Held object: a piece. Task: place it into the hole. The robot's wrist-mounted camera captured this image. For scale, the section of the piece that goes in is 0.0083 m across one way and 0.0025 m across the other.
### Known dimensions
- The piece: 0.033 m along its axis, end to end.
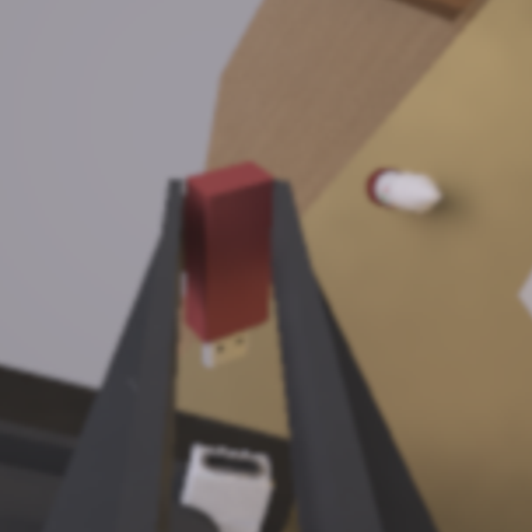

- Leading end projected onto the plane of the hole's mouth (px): (210, 416)

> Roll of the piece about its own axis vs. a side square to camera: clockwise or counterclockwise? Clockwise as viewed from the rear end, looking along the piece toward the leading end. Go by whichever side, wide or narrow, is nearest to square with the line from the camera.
Counterclockwise
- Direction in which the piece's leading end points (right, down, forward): [-0.02, 0.92, 0.39]

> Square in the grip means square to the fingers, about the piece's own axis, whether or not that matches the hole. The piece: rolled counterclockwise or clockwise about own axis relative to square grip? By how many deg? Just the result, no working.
Counterclockwise, 30.4°

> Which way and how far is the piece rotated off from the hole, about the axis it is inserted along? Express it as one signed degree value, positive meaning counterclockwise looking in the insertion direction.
+30.4°
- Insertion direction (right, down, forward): [-0.20, 0.92, 0.33]

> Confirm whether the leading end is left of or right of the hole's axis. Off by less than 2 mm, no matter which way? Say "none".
Left

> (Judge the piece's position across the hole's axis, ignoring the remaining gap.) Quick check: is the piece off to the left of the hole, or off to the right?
It's off to the left.
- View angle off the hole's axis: 48.1°

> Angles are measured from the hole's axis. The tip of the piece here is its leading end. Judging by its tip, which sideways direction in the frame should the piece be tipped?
Left

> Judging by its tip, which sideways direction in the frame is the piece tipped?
Right
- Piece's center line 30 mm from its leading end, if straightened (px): (264, 196)

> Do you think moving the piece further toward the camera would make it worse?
No

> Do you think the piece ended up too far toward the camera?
No
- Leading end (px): (225, 357)
